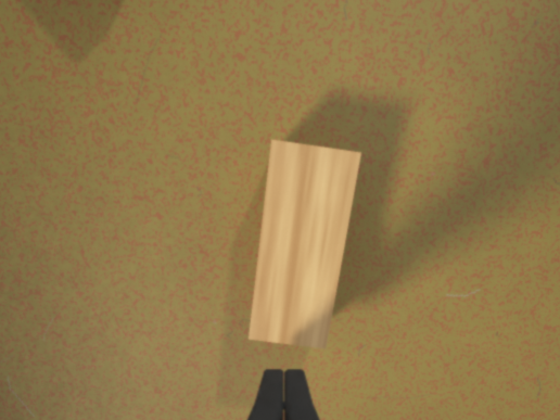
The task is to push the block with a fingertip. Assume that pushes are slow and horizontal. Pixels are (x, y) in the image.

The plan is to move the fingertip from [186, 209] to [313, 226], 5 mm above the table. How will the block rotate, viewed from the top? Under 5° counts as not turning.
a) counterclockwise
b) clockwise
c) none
b
